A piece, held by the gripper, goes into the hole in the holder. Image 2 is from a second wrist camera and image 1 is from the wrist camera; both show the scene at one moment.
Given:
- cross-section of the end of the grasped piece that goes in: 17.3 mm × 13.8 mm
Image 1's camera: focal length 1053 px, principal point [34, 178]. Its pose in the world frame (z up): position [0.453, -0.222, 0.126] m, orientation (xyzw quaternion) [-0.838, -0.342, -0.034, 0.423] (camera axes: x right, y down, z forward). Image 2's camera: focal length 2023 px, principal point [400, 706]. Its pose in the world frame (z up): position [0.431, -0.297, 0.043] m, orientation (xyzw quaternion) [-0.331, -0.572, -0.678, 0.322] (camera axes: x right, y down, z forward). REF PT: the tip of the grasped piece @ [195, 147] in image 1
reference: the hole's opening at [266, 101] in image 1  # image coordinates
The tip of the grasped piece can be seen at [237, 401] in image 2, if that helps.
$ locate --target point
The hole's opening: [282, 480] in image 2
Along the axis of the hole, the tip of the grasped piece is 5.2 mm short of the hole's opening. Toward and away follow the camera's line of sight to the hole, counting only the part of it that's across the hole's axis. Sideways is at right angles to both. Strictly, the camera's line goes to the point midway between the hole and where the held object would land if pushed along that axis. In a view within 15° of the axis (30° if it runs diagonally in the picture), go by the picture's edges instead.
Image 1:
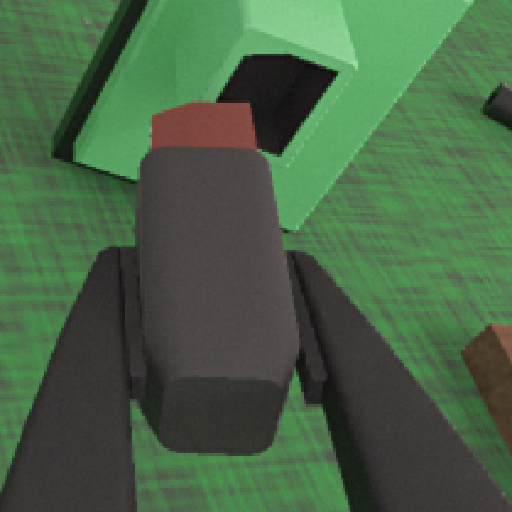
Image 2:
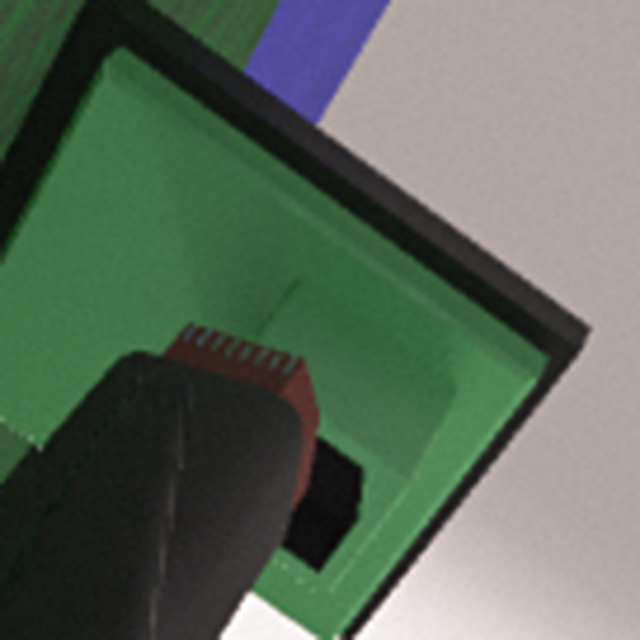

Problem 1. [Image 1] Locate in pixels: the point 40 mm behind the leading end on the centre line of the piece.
[214, 361]
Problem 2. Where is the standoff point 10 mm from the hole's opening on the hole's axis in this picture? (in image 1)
[274, 144]
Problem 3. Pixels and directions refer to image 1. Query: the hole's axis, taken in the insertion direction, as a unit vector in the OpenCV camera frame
[0.06, -0.66, 0.75]
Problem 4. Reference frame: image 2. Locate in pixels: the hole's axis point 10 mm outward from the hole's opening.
[253, 527]
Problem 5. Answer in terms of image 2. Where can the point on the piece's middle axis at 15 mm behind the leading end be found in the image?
[185, 470]
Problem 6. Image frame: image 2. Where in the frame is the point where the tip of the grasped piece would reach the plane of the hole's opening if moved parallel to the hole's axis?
[253, 379]
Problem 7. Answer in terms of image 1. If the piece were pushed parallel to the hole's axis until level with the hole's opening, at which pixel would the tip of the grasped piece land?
[193, 125]
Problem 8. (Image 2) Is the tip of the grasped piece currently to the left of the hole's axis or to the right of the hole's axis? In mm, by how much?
left, 8.3 mm
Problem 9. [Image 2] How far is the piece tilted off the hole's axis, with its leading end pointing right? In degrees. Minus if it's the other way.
0
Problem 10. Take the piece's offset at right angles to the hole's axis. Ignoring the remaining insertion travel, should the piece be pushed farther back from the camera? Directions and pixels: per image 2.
Yes.
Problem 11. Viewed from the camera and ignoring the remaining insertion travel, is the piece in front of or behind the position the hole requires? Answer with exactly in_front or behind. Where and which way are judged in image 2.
in_front
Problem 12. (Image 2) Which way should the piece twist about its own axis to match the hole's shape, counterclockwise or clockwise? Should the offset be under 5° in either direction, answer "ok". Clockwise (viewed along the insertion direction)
clockwise
